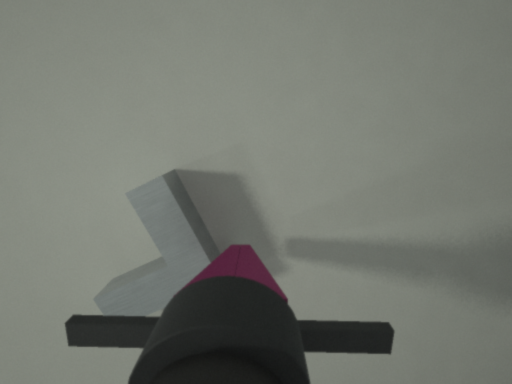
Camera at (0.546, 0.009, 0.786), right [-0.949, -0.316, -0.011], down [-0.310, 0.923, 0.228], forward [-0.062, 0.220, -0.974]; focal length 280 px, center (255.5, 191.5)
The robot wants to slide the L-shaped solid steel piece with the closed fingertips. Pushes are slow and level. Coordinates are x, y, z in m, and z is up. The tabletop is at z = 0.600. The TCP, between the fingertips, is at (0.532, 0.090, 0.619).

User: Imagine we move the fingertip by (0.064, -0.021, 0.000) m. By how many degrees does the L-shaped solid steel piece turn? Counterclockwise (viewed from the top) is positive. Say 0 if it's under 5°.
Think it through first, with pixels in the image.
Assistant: The push goes from (240, 254) to (153, 193).
In the image, it goes mostly left.
The center of mass is at (166, 256). Projected to the push's height, it's at (163, 261).
The push's line passes above the center of mass.
Pushing left, above the center of mass, turns it counterclockwise.
Answer: 20

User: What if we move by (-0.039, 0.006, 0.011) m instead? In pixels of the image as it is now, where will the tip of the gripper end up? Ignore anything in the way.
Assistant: (295, 290)

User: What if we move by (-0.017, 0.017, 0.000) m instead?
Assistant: (257, 284)
